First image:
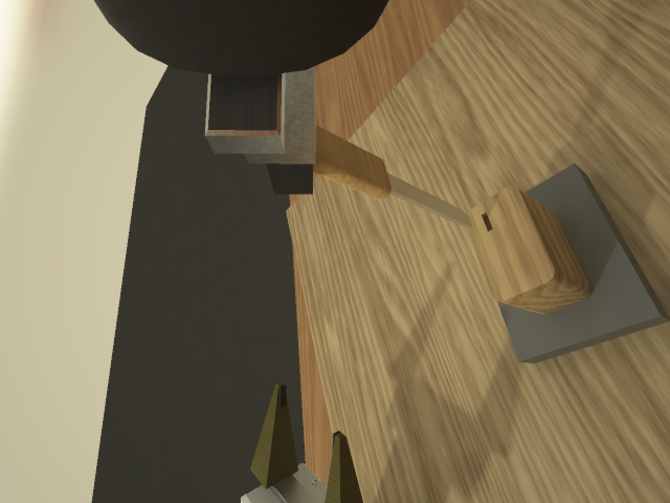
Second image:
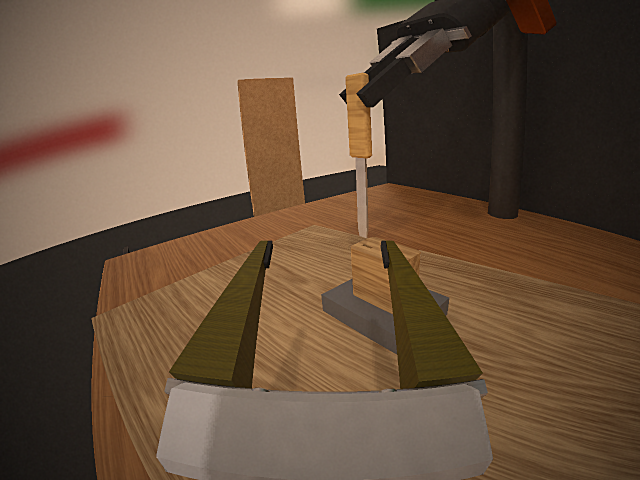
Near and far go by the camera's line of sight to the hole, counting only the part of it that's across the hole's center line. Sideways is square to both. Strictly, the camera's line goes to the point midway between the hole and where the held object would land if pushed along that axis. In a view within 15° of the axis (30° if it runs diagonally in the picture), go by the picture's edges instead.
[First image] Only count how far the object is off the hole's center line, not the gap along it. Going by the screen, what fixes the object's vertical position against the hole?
Bring it higher

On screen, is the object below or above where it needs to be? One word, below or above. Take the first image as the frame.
below

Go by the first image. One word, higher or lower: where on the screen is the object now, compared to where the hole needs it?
lower

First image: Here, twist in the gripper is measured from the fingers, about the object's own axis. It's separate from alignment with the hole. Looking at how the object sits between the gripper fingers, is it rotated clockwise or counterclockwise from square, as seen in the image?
Counterclockwise

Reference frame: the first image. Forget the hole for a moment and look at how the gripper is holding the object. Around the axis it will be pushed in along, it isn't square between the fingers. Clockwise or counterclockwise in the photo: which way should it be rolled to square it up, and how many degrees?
clockwise, 19 degrees

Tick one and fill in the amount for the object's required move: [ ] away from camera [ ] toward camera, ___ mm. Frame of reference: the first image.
Toward camera, 3 mm

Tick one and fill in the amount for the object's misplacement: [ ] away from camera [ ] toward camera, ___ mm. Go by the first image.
Away from camera, 3 mm

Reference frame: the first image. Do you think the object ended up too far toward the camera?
No
